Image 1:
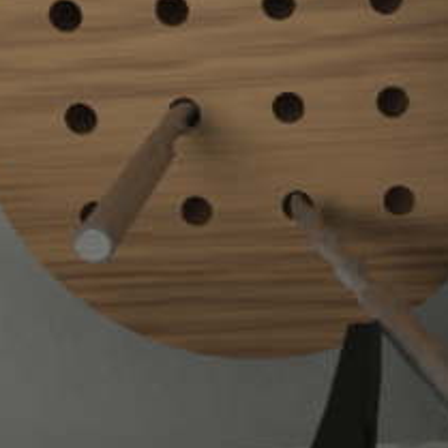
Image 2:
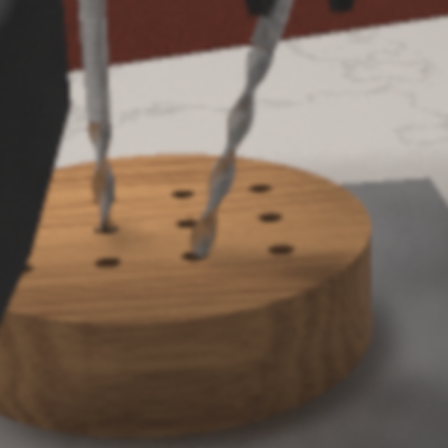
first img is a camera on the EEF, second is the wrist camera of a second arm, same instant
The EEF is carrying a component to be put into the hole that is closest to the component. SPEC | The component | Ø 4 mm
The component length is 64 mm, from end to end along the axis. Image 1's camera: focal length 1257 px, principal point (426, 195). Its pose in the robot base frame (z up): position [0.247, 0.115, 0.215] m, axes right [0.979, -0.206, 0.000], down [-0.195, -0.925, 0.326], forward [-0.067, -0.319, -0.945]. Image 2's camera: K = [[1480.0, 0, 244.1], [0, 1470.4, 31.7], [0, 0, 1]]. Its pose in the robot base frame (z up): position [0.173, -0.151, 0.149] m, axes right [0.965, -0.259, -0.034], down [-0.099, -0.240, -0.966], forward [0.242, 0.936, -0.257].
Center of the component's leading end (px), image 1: (300, 205)
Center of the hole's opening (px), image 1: (297, 206)
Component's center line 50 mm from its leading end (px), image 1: (421, 349)
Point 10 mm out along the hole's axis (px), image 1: (290, 232)
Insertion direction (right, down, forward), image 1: [0.00, -0.33, 0.95]
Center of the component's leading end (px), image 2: (197, 252)
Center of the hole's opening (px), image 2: (194, 256)
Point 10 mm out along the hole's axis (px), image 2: (192, 197)
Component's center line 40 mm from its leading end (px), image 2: (272, 18)
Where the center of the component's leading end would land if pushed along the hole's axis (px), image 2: (197, 255)
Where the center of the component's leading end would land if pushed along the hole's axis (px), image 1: (301, 204)

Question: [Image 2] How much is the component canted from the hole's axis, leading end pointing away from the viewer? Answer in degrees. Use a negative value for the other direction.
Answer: -2

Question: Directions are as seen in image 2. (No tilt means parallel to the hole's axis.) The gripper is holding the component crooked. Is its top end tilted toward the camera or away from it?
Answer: away

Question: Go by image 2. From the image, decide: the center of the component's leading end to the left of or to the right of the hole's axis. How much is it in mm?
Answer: Right, 0.5 mm

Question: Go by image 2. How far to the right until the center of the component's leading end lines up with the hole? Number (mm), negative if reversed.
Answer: -0.5

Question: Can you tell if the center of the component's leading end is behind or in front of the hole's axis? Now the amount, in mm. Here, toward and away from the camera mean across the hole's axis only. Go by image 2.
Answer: Behind, 0.2 mm

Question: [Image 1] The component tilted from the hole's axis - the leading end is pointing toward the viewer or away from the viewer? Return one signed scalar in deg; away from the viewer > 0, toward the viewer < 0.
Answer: +8

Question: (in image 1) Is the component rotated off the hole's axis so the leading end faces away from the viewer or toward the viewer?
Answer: Away
